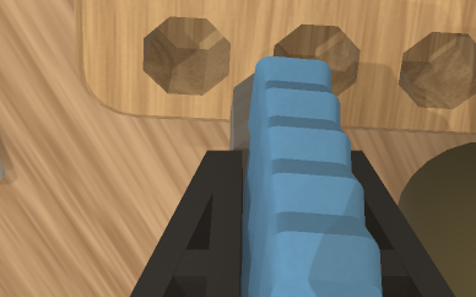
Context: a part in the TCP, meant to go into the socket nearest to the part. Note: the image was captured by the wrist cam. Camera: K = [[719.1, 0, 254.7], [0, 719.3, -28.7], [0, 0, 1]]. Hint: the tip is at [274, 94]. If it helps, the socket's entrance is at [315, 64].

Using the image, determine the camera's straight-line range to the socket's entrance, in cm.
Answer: 12.8 cm
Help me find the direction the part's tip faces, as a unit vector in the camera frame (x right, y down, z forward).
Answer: [-0.03, -0.34, 0.94]
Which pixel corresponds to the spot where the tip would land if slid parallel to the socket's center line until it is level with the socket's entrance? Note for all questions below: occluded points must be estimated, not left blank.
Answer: [272, 69]
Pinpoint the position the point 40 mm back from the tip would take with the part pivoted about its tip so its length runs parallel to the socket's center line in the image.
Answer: [285, 276]
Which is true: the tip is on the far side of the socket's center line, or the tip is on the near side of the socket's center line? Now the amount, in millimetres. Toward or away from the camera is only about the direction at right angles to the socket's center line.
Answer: 0 mm
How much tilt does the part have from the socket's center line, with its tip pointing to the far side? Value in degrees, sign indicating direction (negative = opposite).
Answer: 0.7
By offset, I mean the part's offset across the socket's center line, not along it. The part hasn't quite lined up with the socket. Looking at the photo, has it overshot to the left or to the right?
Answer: It has overshot to the left.
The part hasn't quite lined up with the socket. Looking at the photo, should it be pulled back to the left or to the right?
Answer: It should be pulled back to the right.
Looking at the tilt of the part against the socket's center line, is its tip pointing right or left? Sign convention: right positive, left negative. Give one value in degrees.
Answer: -1.3
